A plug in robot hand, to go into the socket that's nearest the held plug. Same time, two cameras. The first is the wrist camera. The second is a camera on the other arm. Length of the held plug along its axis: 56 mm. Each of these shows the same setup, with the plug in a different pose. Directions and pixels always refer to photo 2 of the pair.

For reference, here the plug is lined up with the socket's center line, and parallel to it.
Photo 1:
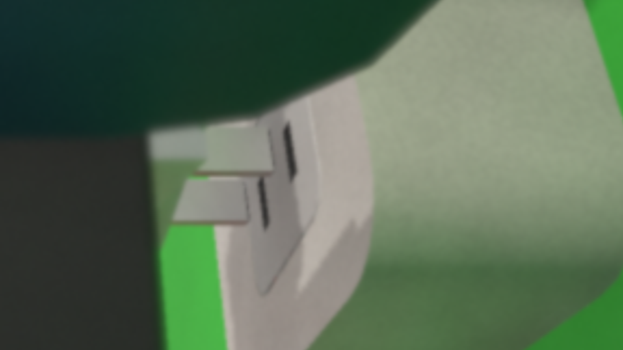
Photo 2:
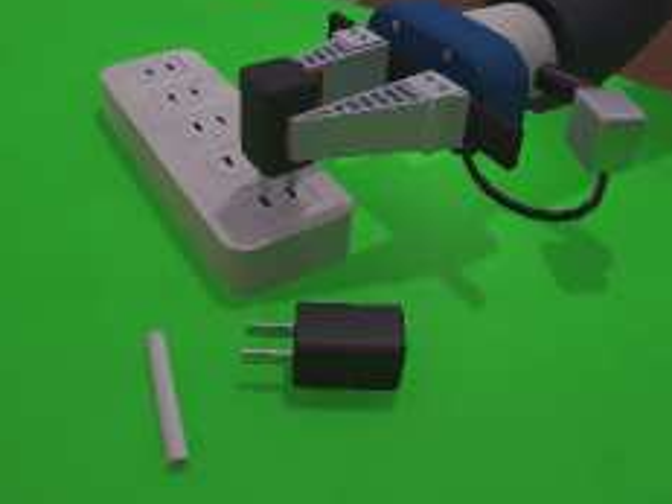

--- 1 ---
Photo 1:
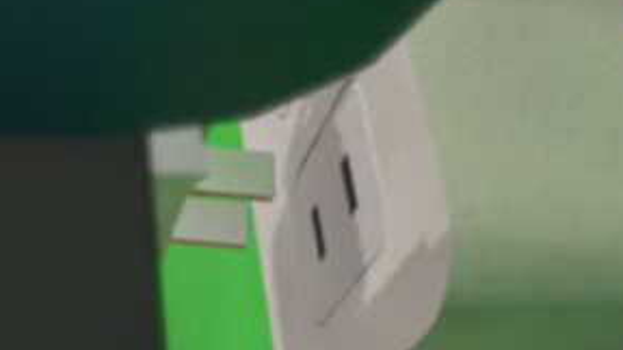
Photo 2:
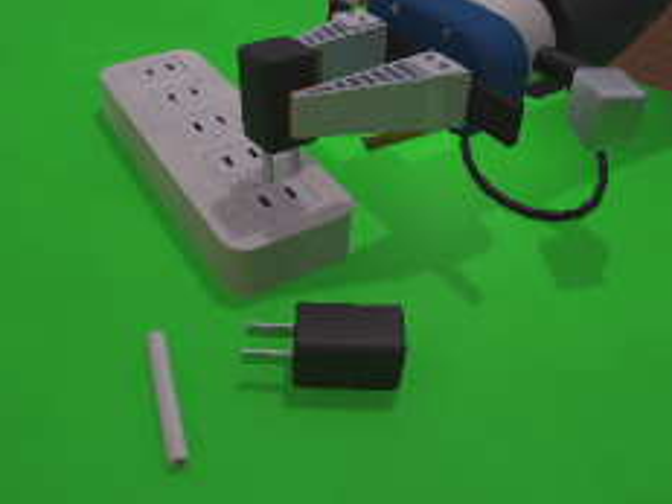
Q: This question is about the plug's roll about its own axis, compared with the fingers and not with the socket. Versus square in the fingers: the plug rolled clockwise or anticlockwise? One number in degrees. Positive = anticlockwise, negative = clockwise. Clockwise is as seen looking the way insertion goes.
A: 0
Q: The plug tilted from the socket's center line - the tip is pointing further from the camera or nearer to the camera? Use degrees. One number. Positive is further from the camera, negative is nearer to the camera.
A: -6
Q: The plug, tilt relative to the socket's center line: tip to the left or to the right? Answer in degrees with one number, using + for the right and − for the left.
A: 3
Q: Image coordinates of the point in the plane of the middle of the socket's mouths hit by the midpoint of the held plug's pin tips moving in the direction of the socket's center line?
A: [282, 195]
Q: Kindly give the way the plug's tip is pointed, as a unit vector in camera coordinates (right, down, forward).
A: [0.03, 0.88, 0.47]

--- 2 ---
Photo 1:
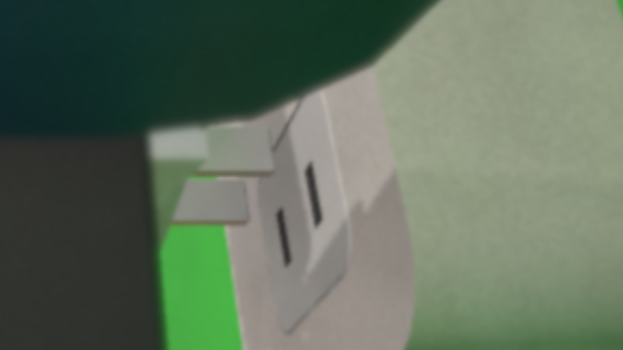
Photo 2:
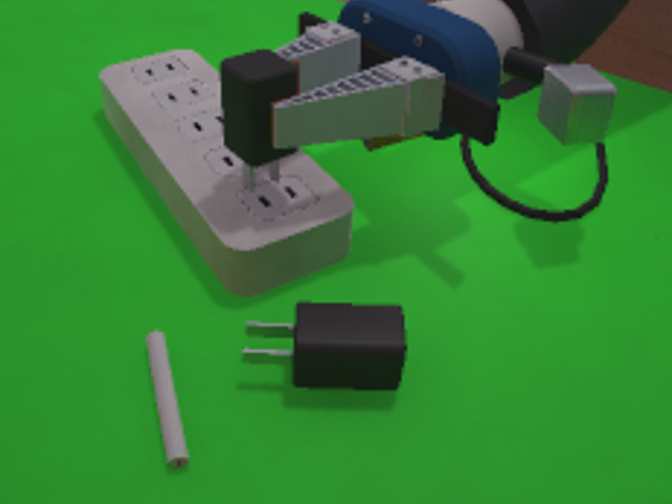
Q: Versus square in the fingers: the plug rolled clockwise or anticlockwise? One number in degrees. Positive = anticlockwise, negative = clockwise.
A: 0
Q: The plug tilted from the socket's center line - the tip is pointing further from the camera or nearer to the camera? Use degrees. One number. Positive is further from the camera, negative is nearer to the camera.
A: -3
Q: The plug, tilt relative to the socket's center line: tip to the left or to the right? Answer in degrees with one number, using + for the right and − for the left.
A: 1
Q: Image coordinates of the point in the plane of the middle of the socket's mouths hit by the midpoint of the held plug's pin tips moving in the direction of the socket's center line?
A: [261, 190]
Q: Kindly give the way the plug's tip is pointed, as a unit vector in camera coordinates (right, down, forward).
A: [-0.01, 0.85, 0.52]

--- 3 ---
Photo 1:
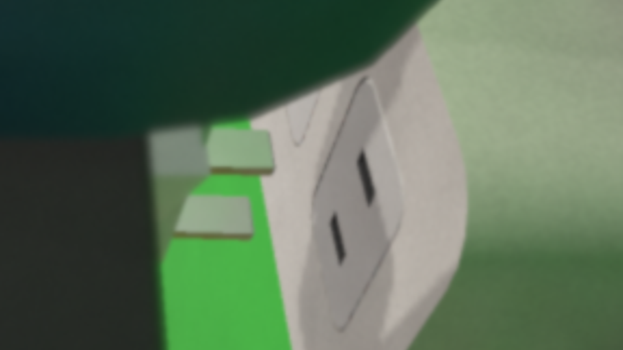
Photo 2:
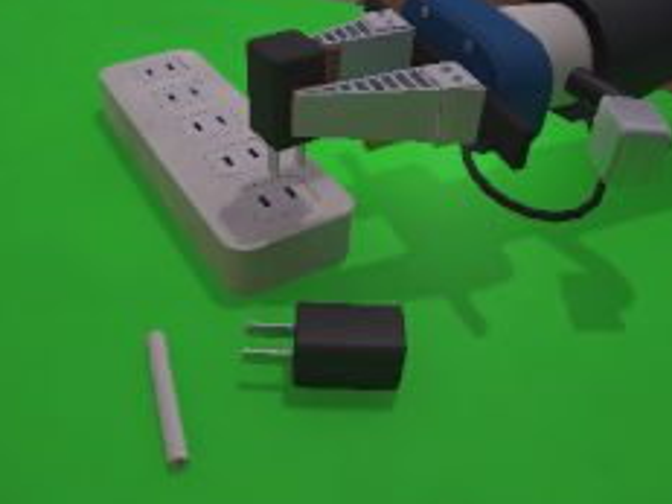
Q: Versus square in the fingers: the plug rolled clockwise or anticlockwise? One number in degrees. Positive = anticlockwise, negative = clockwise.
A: 10
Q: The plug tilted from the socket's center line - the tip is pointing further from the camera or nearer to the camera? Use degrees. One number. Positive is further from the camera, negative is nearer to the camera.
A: -2
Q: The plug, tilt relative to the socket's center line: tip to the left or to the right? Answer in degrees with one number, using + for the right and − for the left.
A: 1
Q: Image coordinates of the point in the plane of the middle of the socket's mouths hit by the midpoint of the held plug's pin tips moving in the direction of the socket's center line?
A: [286, 193]
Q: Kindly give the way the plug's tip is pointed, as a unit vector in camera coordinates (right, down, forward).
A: [0.00, 0.84, 0.54]
